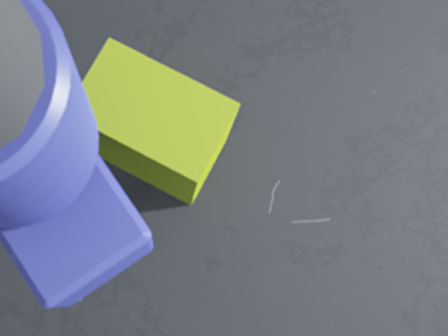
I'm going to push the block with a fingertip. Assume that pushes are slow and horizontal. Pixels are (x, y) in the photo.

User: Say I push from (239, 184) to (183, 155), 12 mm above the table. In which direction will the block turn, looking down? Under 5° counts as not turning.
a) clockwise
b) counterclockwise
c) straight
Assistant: c
